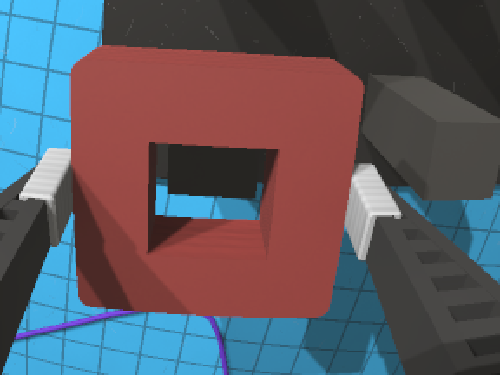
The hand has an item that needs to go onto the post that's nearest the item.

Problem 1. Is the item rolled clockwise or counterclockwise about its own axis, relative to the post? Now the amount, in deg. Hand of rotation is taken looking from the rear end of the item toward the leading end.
0 degrees
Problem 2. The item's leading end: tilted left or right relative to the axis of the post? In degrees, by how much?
0 degrees
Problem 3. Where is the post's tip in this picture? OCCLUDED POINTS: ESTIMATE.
(214, 155)
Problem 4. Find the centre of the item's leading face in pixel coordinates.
(210, 170)
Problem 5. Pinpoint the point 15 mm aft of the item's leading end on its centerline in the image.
(210, 197)
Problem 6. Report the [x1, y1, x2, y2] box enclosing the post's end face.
[167, 109, 263, 198]
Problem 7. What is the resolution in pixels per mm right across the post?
4.0
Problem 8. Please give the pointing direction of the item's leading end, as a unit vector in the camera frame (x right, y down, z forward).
[-0.02, -0.19, 0.98]
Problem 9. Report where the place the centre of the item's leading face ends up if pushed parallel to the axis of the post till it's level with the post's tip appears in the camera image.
(210, 154)
